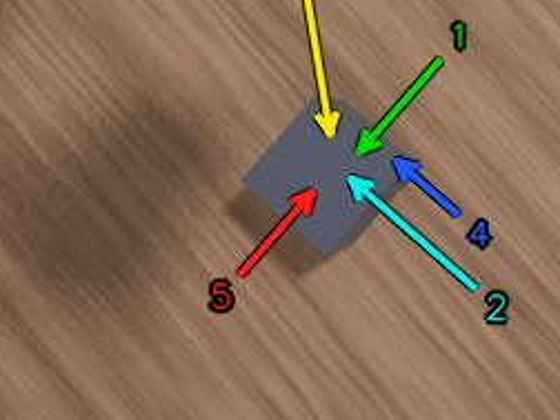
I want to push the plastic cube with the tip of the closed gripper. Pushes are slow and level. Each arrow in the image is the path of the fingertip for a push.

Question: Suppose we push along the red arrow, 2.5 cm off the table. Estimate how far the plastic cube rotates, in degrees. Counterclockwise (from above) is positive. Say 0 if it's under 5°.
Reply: 0
